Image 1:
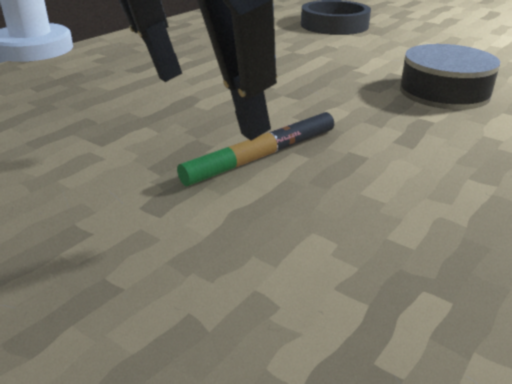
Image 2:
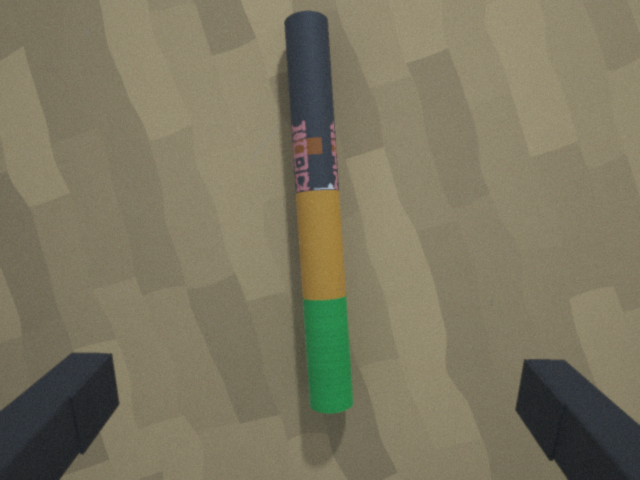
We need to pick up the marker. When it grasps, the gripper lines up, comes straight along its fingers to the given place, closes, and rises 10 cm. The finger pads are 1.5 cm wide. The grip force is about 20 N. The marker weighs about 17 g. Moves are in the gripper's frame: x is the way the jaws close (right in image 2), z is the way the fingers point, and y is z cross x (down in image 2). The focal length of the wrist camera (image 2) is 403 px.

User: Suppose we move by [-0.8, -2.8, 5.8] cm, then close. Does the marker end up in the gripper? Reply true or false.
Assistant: true
